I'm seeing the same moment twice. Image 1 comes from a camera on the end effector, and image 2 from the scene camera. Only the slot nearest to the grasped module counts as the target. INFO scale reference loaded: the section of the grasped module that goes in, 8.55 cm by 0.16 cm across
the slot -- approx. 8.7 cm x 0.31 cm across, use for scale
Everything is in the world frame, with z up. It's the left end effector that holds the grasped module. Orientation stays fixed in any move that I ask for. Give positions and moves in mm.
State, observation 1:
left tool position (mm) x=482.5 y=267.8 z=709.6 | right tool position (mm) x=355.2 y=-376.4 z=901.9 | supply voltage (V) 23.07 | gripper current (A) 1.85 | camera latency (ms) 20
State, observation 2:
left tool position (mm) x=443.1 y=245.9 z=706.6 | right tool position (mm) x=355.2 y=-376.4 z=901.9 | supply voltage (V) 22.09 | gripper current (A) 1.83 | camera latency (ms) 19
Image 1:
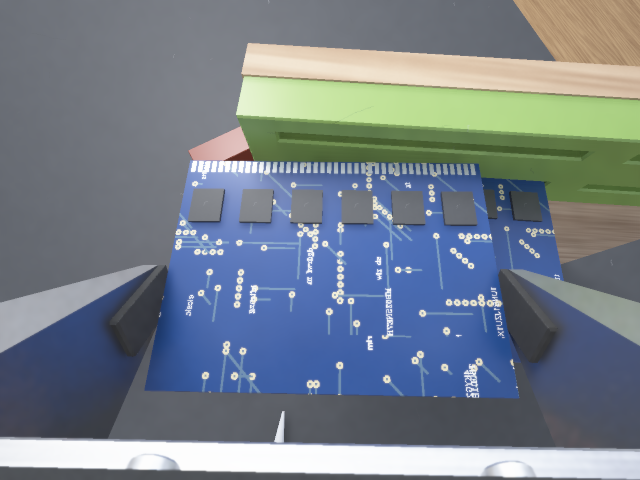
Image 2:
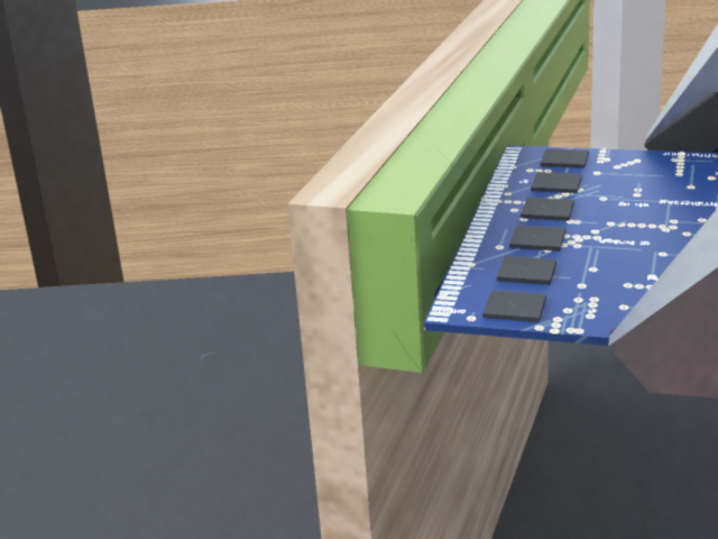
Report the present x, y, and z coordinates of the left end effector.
x=443.1 y=245.9 z=706.6

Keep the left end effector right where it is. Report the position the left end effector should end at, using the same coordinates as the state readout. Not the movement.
x=443.1 y=245.9 z=706.6
